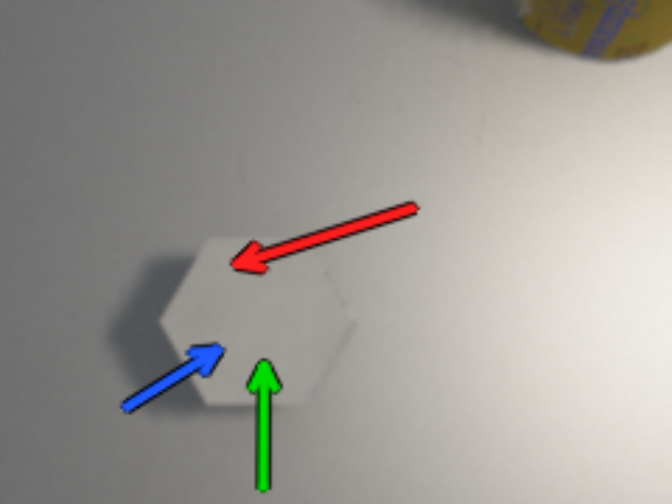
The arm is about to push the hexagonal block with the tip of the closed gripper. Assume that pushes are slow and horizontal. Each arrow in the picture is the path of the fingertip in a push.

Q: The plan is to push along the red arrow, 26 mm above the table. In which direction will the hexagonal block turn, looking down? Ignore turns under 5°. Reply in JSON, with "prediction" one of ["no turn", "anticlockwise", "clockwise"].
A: {"prediction": "anticlockwise"}

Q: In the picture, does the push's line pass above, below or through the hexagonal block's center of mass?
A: Above it

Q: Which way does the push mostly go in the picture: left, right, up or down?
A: left

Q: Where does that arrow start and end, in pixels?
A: From [413, 208] to [237, 264]
